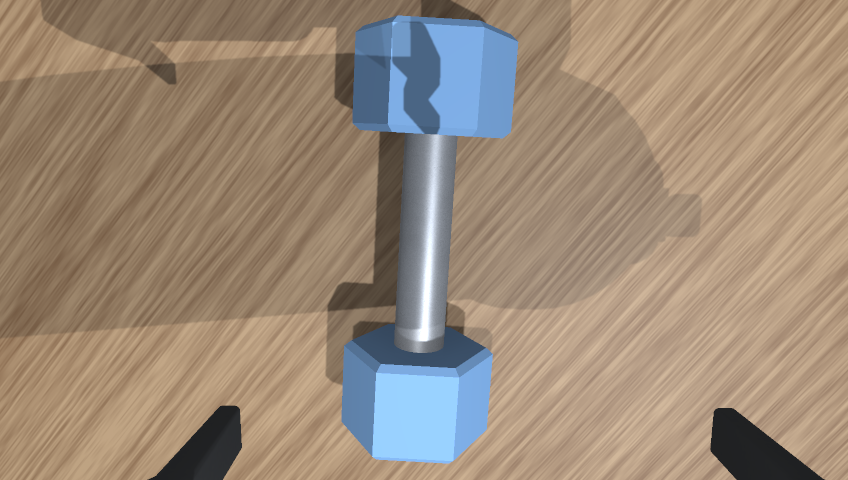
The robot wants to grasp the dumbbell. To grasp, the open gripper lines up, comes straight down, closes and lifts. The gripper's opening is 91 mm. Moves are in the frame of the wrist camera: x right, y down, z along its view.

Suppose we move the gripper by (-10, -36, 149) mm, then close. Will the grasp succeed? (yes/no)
no
